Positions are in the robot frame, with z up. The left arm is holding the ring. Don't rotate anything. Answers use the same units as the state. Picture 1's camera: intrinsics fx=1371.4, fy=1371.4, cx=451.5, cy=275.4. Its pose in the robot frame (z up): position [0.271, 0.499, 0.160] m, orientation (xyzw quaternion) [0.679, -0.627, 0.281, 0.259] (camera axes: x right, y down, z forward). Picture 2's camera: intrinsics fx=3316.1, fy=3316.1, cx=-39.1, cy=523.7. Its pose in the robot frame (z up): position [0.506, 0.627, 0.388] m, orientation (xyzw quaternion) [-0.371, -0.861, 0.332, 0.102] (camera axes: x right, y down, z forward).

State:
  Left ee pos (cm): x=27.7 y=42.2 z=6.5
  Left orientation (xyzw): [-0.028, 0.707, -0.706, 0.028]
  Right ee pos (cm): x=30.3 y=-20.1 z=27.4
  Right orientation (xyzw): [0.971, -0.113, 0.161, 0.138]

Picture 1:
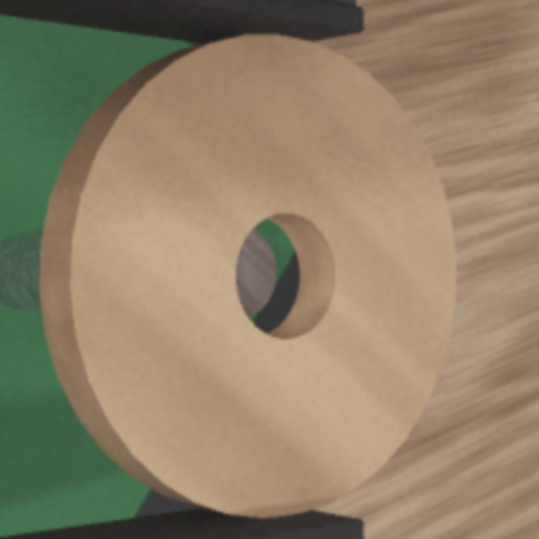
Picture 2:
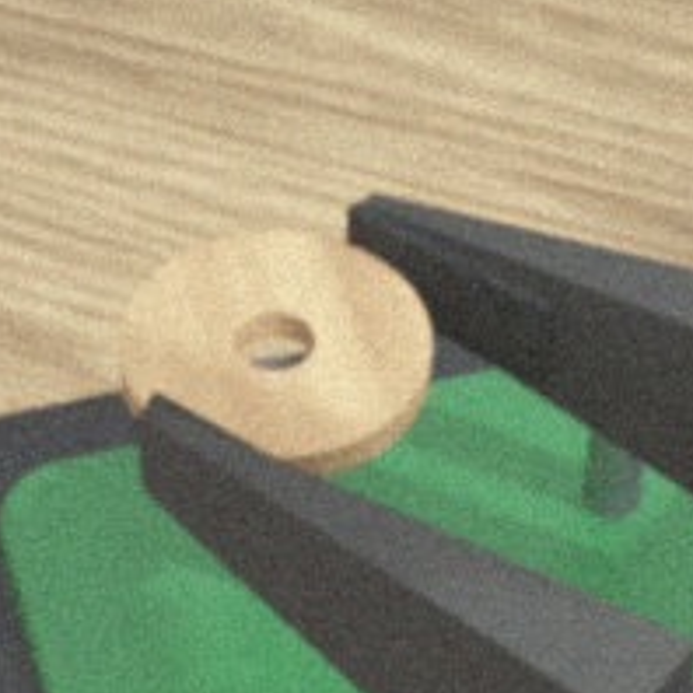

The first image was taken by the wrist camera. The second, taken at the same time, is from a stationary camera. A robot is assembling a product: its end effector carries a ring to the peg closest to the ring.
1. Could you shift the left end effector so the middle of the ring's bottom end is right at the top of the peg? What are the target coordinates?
x=27.7 y=42.2 z=6.3
